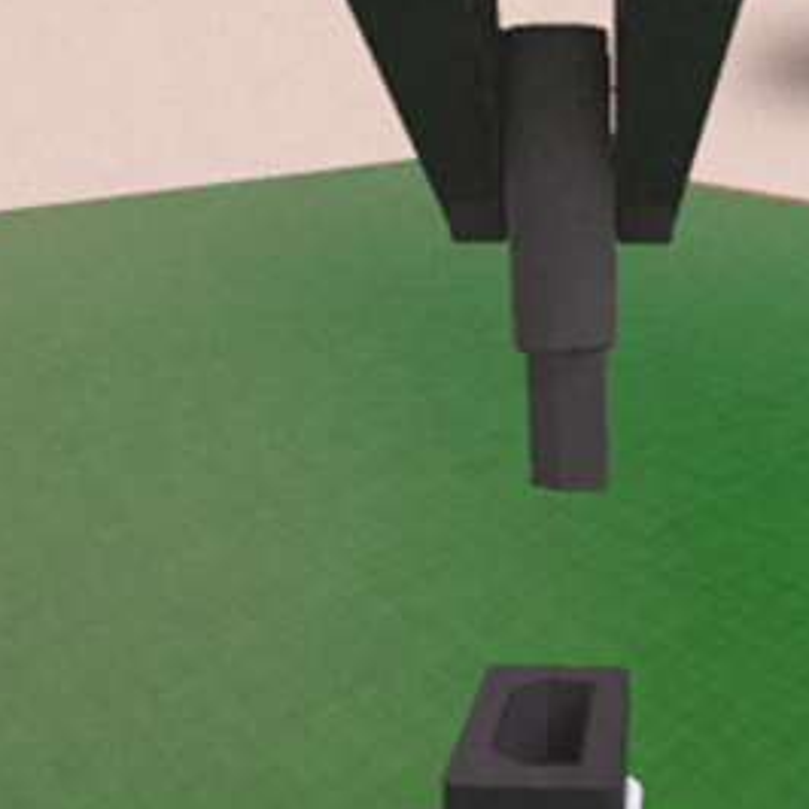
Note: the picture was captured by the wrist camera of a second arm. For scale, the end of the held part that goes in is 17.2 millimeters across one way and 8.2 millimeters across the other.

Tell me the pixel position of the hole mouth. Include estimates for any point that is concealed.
(545, 718)
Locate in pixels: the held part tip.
(572, 470)
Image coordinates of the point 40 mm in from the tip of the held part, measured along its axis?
(559, 99)
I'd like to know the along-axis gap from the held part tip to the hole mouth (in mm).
28.2 mm
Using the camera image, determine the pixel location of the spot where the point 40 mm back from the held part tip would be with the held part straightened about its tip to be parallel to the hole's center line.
(570, 99)
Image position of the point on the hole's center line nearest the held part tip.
(542, 479)
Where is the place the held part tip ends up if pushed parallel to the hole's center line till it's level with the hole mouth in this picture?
(574, 702)
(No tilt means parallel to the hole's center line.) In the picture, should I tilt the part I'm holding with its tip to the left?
Yes
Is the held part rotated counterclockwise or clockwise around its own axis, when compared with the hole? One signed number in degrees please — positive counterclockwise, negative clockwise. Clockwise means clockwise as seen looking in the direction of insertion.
3
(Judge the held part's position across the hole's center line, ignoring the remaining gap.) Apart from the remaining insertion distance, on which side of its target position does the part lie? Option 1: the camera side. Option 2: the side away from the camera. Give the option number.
2
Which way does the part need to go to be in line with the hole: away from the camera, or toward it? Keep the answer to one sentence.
It needs to go toward the camera.
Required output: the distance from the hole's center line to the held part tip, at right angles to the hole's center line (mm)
4.9 mm
